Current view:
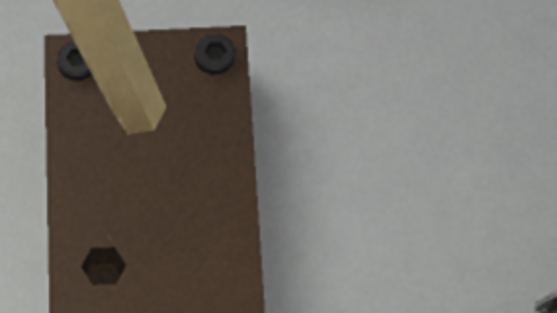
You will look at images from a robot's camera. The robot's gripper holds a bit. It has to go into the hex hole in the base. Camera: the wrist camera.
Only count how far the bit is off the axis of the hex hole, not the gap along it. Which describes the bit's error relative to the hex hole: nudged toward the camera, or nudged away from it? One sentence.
It's nudged away from the camera.
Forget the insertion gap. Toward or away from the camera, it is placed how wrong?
Too far away from the camera
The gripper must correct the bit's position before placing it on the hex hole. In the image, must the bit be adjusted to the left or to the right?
To the left
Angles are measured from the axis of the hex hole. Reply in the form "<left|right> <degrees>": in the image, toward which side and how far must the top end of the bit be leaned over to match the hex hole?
right 14
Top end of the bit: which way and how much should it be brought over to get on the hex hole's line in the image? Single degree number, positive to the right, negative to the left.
14°
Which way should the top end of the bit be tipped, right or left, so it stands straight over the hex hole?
It should be tipped right.
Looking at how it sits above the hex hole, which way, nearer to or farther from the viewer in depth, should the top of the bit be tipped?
Away from the viewer
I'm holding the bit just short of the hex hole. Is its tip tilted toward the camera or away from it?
Away from the camera.
